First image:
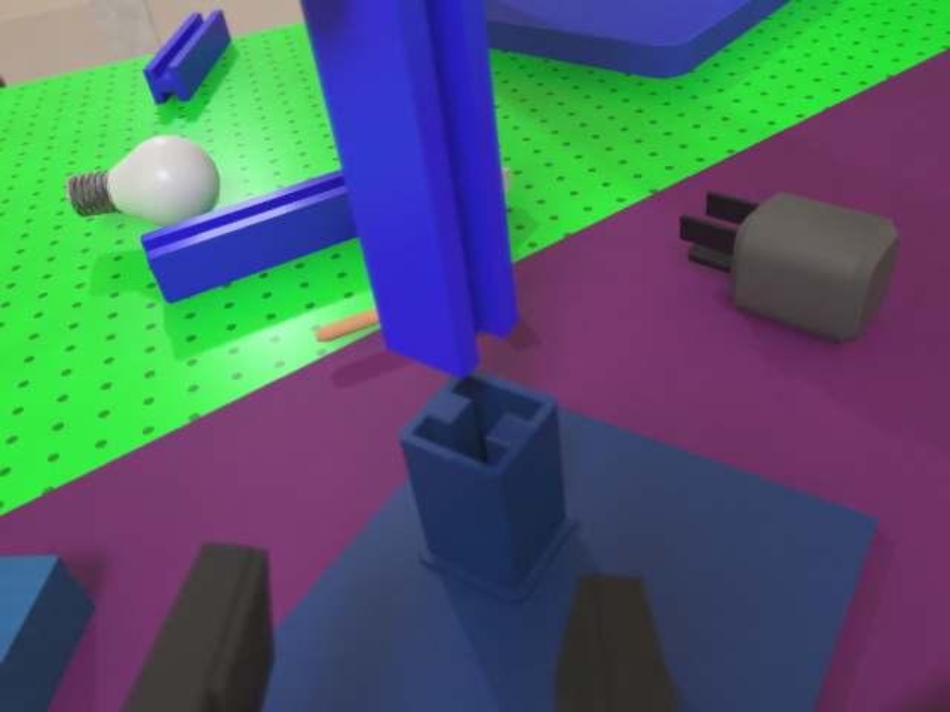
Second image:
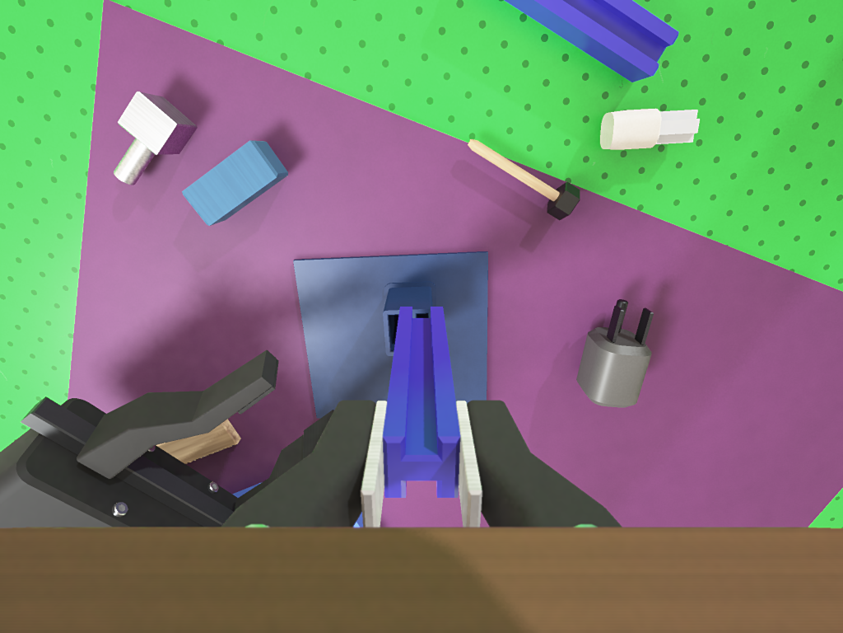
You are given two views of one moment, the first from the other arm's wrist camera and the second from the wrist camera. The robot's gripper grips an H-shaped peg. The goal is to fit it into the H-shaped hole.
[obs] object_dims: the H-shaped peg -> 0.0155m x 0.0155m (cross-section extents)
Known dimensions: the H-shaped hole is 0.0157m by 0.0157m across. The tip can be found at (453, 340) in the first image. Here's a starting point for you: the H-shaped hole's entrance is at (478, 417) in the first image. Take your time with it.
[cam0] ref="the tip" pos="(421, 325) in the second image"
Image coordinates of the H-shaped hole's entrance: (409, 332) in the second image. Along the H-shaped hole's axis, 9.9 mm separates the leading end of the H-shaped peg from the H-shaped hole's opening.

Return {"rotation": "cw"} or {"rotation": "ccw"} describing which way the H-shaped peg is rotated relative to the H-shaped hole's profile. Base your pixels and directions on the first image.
{"rotation": "cw"}
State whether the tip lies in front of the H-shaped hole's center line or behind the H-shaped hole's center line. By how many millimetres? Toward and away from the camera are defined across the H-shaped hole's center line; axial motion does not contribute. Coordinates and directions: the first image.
Behind, 8.4 mm
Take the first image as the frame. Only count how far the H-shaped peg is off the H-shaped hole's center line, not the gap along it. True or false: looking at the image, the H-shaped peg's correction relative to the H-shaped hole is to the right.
True
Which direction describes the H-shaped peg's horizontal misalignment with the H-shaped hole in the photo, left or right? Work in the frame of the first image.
Left
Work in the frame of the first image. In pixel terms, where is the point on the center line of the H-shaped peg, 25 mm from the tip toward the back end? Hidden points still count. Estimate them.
(429, 206)
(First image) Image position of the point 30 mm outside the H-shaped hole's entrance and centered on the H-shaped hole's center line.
(452, 264)
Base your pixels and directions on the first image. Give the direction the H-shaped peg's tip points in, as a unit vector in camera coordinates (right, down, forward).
[0.12, 0.76, 0.63]
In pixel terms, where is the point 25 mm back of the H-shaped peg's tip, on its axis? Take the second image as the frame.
(421, 355)
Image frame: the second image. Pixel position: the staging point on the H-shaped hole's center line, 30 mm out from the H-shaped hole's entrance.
(406, 368)
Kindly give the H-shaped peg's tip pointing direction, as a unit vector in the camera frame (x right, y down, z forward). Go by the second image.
[0.00, -0.35, 0.94]
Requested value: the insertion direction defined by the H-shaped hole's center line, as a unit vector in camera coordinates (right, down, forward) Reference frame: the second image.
[0.00, -0.35, 0.94]
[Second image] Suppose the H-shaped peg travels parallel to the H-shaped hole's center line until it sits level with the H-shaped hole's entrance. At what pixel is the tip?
(421, 316)
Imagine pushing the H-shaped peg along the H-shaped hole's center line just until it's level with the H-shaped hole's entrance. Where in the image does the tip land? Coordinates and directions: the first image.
(461, 384)
